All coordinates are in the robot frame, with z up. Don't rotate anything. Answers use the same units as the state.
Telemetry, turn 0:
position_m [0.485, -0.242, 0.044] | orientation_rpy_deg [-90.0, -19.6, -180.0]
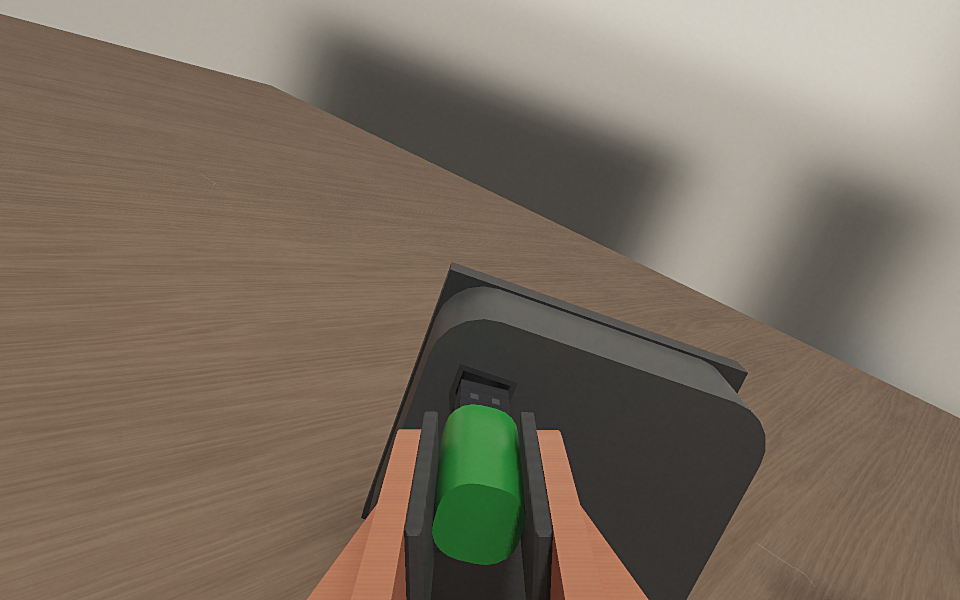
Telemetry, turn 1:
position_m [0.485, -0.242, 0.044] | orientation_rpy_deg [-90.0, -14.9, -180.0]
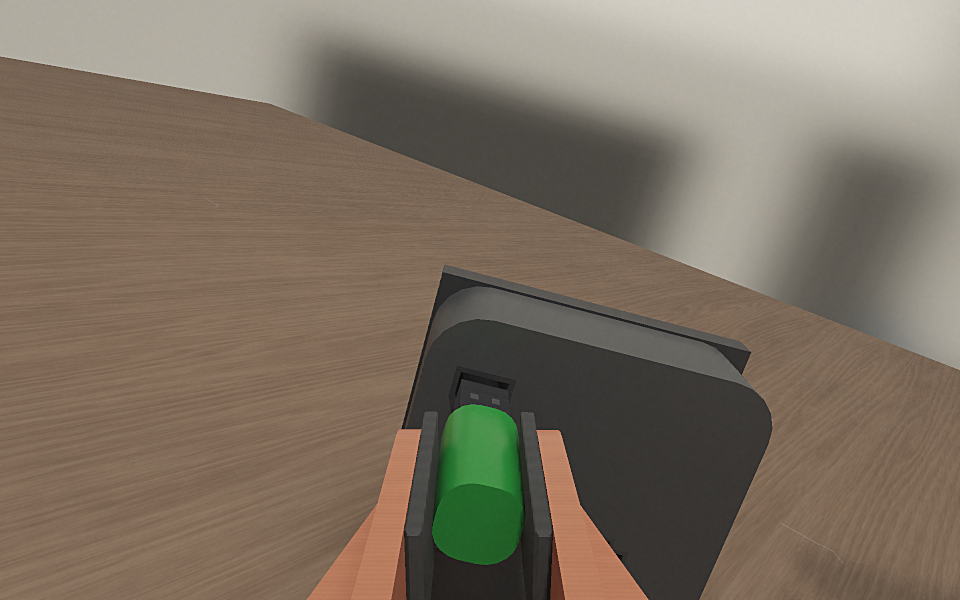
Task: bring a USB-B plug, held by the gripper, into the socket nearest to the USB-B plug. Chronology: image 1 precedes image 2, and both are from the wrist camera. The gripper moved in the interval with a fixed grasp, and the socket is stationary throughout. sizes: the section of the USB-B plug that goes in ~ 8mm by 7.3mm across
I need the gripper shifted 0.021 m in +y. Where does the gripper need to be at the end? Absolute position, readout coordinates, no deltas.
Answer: [0.485, -0.221, 0.044]

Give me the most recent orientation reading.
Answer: [-90.0, -14.9, -180.0]
